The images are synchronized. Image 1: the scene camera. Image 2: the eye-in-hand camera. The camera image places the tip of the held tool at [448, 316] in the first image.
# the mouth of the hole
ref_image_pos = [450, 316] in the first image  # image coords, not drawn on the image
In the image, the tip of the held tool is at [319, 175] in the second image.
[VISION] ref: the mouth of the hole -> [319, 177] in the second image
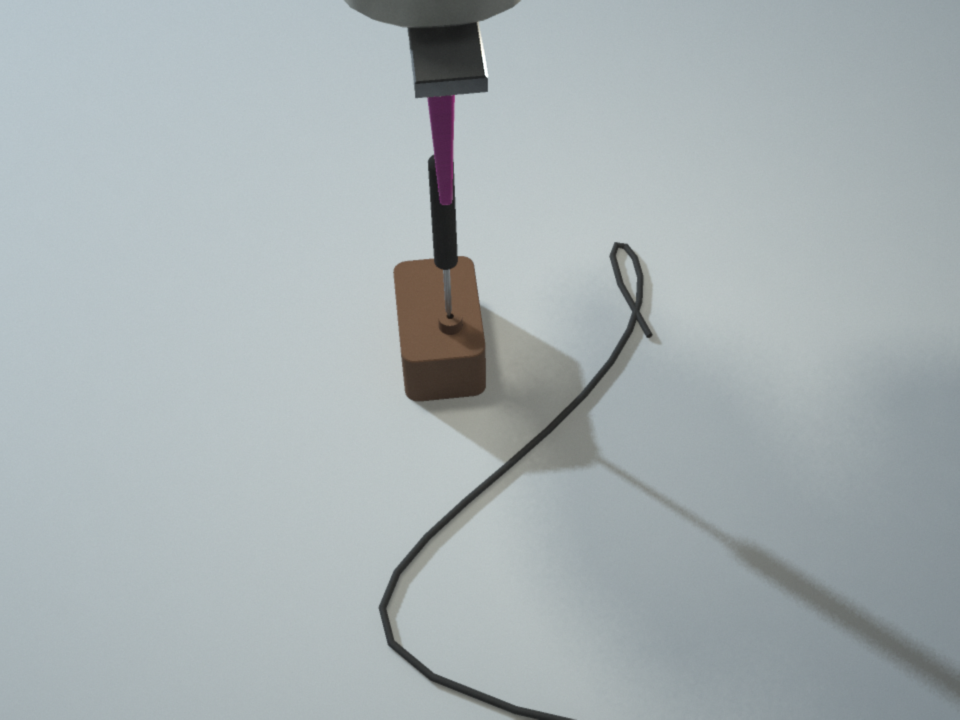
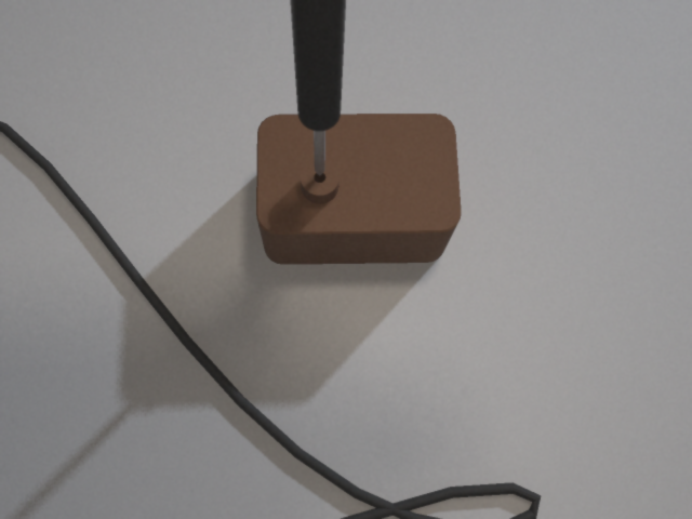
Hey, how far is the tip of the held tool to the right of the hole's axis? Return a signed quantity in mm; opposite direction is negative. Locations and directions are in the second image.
0.0
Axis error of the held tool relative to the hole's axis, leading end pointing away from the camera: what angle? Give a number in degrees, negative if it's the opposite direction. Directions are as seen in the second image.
0
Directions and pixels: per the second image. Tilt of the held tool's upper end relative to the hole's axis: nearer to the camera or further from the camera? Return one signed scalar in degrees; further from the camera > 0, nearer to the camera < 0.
0
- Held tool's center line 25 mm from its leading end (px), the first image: [446, 276]
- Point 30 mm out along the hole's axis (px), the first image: [447, 268]
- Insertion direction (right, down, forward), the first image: [0.02, 0.59, 0.80]
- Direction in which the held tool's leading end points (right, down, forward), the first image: [0.02, 0.59, 0.80]
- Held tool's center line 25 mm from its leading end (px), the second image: [319, 131]
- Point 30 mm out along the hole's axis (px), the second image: [319, 123]
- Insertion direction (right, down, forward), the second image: [-0.03, 0.29, 0.96]
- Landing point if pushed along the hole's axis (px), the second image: [319, 175]
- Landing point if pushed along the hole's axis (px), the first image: [448, 316]
